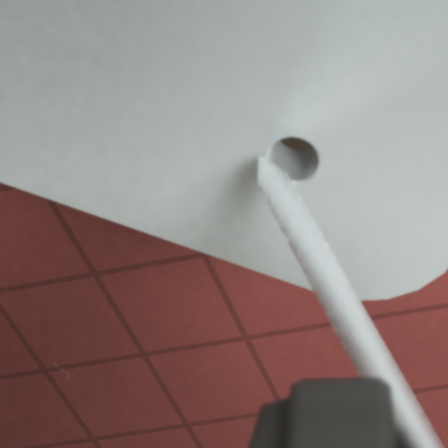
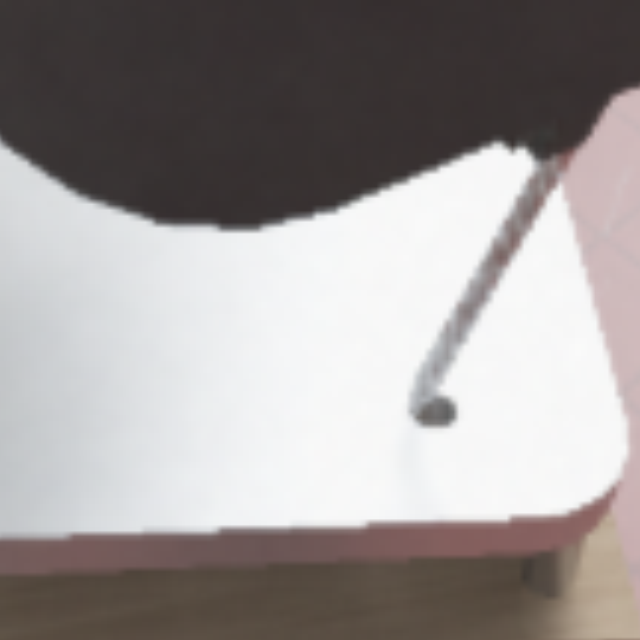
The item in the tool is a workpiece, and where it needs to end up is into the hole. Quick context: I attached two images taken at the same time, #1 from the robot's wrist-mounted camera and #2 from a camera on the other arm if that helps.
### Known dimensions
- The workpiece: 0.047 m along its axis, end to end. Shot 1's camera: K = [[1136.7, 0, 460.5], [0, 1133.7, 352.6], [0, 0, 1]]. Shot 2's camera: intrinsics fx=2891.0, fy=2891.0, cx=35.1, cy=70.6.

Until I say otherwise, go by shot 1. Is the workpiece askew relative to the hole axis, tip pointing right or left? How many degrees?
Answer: left, 21°
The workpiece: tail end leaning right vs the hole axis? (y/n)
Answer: yes
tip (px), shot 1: (260, 158)
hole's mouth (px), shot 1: (293, 160)
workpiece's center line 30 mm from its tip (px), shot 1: (384, 382)
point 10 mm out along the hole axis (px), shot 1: (281, 227)
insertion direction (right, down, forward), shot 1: [-0.02, -0.64, 0.77]
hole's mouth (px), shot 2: (434, 410)
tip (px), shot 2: (407, 417)
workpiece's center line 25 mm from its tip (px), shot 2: (529, 202)
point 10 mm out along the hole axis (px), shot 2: (446, 335)
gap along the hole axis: 0.2 mm
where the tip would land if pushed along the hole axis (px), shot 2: (406, 418)
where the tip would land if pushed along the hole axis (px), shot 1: (260, 156)
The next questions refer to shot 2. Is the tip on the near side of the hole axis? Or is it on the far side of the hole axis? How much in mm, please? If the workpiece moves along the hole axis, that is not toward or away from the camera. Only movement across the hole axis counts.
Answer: near side, 1.5 mm
